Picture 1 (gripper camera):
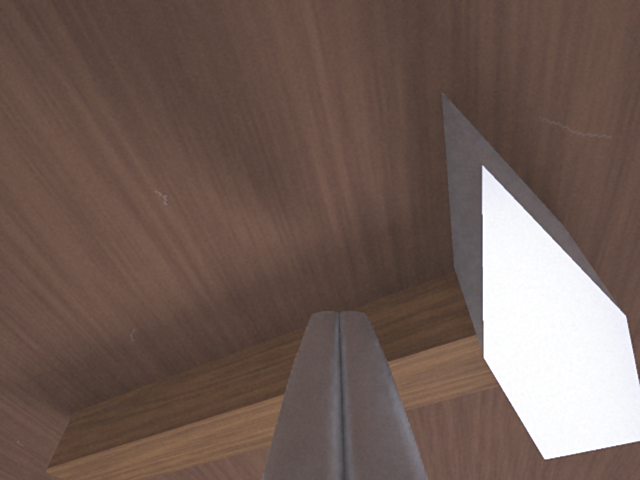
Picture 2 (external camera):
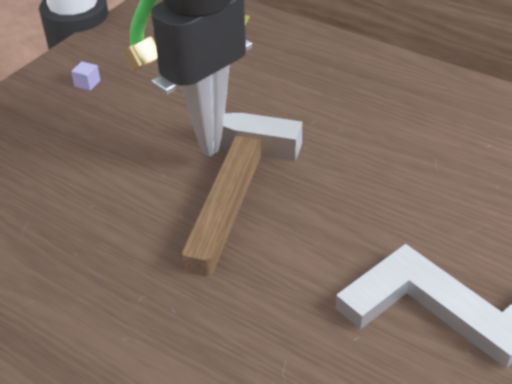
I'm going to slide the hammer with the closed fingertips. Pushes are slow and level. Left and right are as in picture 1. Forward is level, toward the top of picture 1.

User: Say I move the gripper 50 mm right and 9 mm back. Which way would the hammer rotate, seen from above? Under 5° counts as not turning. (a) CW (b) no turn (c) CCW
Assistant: b

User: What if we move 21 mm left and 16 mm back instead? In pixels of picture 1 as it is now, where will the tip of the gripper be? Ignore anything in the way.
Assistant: [263, 355]

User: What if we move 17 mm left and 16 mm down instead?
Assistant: [276, 274]
